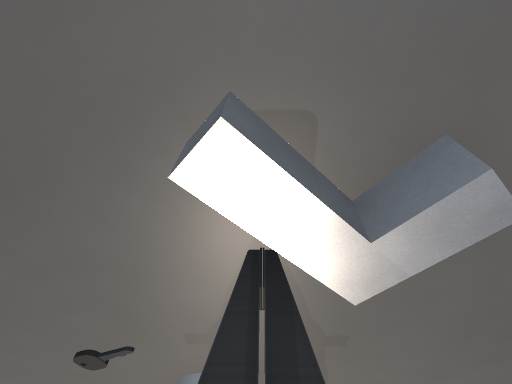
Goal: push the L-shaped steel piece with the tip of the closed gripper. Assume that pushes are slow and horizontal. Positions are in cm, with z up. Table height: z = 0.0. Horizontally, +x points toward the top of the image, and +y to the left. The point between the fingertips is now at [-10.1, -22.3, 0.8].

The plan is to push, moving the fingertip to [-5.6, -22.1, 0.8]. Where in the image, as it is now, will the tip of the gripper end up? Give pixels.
[257, 174]

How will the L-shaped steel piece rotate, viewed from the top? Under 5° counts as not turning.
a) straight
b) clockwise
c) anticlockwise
b

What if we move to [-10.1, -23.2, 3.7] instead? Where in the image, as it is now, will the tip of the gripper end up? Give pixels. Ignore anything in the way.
[285, 318]

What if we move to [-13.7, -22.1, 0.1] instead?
[258, 294]

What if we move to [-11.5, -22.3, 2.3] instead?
[261, 306]
